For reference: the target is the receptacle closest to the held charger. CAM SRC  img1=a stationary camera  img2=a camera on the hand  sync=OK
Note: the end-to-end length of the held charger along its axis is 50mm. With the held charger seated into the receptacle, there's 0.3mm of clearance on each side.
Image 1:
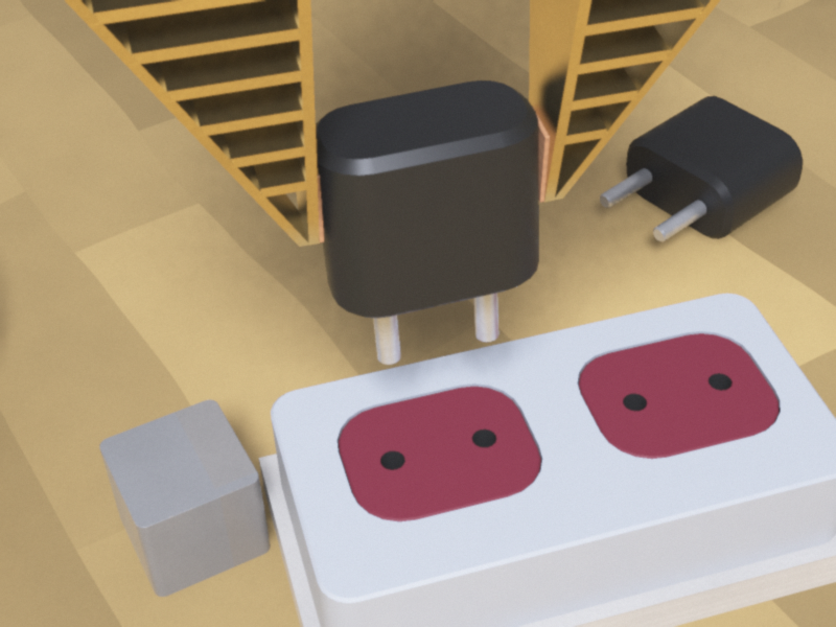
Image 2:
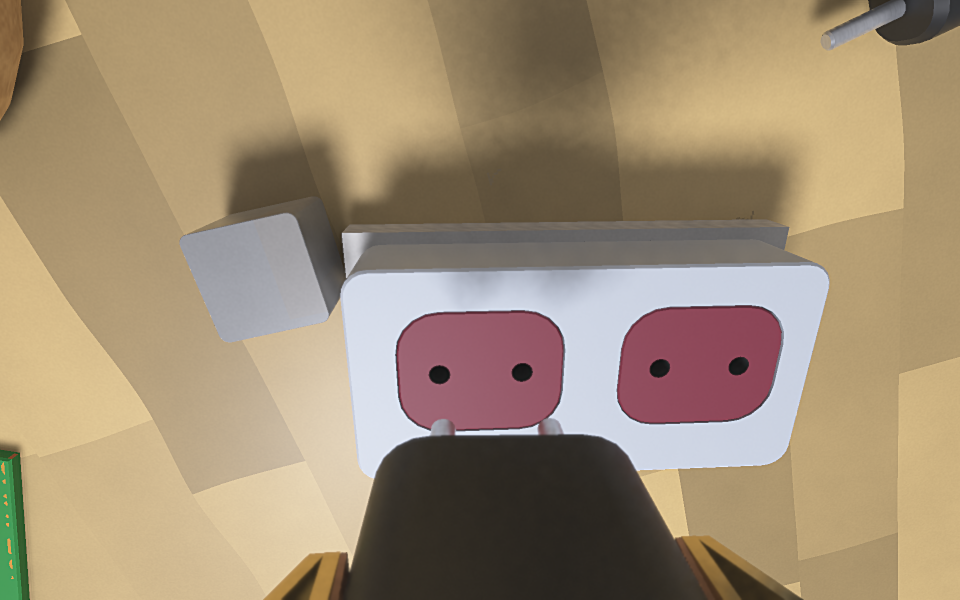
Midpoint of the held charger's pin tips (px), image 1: [438, 347]
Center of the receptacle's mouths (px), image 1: [438, 449]
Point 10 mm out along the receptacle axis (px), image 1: [438, 415]
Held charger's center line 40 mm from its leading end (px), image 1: [425, 168]
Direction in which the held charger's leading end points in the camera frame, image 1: [0.06, 0.76, 0.64]
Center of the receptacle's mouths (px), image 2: [481, 373]
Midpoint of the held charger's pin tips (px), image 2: [496, 427]
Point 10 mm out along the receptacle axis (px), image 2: [483, 396]
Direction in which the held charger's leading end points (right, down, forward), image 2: [-0.04, -0.29, 0.96]
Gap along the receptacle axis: 25.5 mm
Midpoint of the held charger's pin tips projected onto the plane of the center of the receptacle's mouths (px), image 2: [486, 362]
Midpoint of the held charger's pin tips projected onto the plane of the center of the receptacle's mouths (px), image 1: [440, 437]

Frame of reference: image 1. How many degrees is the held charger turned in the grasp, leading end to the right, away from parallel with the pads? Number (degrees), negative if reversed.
2

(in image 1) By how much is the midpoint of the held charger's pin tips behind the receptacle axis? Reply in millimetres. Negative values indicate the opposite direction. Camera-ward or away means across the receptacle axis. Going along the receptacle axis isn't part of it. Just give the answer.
3.0

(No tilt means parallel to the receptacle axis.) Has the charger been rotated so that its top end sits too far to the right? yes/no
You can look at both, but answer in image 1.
no

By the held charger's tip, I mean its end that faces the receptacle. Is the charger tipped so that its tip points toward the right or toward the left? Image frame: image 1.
Its tip points toward the right.

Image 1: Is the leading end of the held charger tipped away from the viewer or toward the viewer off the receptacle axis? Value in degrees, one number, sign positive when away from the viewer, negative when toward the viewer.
-3

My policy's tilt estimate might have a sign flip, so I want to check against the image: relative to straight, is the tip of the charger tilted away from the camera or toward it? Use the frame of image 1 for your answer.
The tip is tilted toward the camera.

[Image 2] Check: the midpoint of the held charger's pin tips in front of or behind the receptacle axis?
In front
